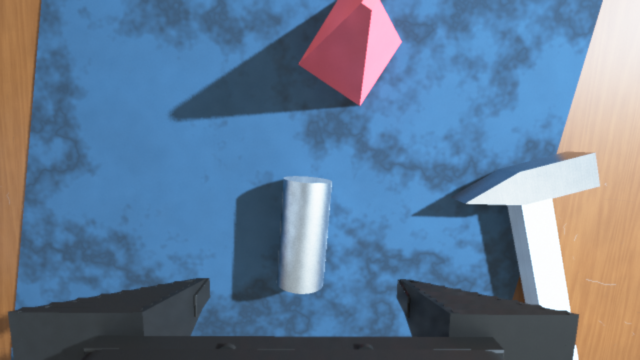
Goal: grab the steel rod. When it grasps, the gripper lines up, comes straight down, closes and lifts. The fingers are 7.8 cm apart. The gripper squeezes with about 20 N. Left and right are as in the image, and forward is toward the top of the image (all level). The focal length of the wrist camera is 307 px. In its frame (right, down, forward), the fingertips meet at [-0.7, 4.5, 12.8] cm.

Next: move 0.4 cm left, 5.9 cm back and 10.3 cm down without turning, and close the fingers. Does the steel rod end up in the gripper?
No

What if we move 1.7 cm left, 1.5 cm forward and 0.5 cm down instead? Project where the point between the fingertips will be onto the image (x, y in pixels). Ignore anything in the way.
[263, 248]

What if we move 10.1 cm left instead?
[59, 289]

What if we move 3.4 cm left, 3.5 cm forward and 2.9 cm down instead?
[237, 194]

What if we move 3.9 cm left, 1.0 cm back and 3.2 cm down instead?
[232, 276]

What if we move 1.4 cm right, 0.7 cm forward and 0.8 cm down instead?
[335, 263]
